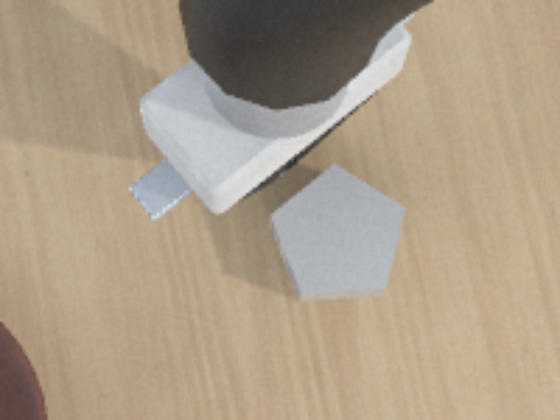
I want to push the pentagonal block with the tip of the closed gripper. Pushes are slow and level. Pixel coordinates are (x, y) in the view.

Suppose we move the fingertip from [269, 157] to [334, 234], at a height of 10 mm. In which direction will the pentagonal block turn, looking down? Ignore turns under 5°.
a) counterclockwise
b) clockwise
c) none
c
